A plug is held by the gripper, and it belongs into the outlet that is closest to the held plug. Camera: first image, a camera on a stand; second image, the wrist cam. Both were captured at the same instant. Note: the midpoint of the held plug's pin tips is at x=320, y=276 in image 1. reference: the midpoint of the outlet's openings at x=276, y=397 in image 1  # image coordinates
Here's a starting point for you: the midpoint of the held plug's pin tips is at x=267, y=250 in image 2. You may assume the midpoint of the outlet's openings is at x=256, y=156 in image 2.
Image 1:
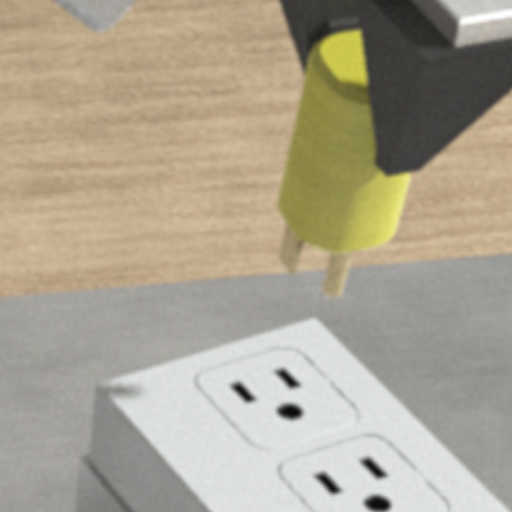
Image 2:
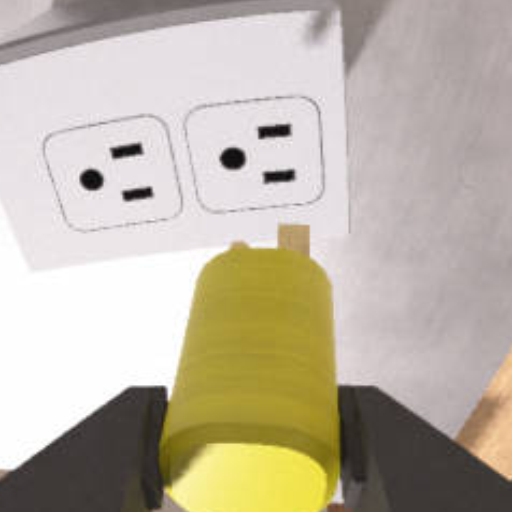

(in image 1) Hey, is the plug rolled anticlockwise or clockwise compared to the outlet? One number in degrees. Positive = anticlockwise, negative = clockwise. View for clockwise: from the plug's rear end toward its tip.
-7
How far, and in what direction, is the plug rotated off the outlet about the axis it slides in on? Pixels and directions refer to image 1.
7 degrees clockwise
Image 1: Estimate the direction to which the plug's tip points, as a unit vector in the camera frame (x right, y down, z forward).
[-0.13, 0.65, 0.75]
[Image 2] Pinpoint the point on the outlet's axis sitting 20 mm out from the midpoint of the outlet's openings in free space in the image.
x=258, y=191
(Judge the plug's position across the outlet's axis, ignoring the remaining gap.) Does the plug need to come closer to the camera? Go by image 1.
Yes.
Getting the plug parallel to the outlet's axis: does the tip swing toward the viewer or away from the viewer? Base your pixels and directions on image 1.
toward
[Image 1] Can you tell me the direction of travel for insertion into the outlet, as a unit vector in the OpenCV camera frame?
[-0.07, 0.70, 0.71]
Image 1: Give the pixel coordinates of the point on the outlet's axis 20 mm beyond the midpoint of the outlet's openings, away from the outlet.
x=286, y=329
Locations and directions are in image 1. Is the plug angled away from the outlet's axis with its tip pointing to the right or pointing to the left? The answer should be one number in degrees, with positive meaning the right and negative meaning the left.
-4
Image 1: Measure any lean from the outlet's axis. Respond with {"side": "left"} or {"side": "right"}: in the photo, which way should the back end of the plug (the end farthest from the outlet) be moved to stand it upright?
{"side": "left"}
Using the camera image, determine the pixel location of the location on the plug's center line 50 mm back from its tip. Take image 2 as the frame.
x=251, y=439
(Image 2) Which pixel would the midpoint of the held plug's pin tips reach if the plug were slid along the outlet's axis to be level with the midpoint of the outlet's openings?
x=262, y=184
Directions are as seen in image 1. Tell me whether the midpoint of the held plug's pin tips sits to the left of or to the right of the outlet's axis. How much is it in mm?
right, 5.9 mm
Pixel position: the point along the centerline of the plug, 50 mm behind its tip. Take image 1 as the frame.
x=365, y=96
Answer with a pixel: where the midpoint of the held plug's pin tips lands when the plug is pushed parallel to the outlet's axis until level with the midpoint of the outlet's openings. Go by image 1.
x=303, y=386
